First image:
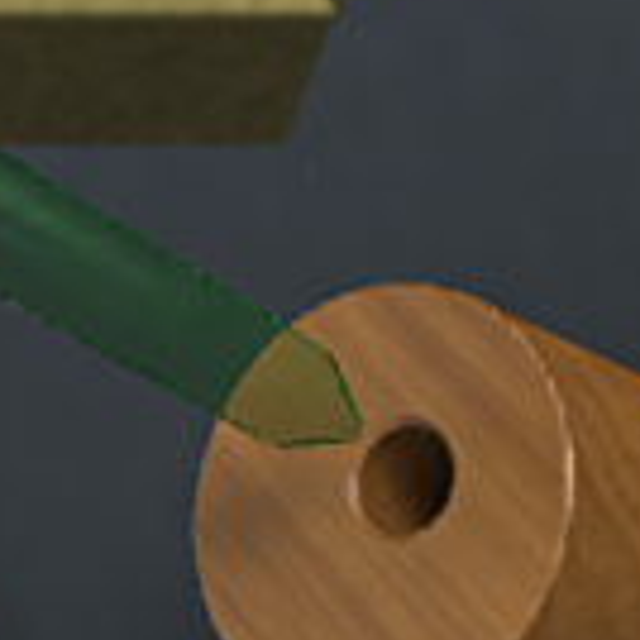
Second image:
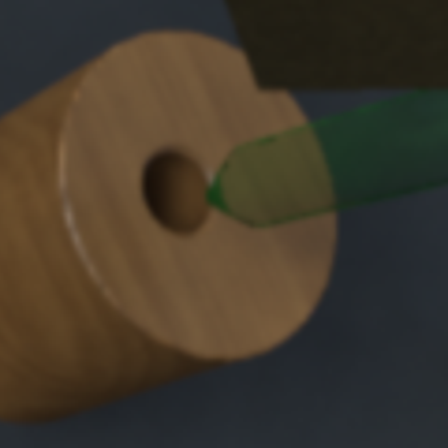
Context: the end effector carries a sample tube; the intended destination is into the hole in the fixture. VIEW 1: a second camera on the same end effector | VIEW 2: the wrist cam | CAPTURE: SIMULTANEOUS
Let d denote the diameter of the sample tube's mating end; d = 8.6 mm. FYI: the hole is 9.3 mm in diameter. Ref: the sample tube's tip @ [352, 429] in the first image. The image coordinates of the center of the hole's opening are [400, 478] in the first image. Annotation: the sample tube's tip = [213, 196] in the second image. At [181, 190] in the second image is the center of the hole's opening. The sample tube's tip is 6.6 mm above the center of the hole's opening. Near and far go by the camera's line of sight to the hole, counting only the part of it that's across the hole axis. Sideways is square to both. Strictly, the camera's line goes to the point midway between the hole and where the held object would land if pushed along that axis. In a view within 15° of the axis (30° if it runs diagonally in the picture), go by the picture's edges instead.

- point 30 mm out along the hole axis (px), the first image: [161, 394]
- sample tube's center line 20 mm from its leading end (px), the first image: [194, 338]
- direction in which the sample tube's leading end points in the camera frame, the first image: [0.71, 0.36, 0.60]
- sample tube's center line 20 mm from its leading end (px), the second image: [330, 165]
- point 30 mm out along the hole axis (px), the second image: [361, 106]
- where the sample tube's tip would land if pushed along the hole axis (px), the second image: [177, 213]
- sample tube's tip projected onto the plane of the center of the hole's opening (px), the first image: [399, 447]
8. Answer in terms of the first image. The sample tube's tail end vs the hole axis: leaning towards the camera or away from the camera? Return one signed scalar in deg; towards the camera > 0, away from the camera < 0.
-3
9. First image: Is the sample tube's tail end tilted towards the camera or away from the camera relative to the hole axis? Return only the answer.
away
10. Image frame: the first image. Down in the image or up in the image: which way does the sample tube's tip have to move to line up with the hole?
down
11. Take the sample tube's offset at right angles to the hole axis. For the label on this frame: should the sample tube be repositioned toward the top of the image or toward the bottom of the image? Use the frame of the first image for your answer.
Bottom
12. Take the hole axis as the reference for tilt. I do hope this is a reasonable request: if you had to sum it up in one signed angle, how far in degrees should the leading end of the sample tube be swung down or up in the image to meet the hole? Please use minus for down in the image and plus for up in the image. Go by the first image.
+7°
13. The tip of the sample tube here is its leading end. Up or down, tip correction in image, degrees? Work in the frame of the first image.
Up 7°
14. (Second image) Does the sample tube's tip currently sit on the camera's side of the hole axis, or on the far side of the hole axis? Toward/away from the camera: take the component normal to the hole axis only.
camera's side
